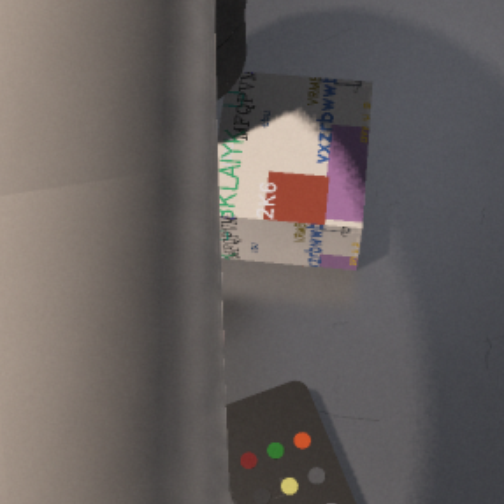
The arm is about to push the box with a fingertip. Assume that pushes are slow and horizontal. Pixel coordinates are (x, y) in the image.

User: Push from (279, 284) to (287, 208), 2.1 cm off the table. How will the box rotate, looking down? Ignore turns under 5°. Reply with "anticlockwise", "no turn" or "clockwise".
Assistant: no turn
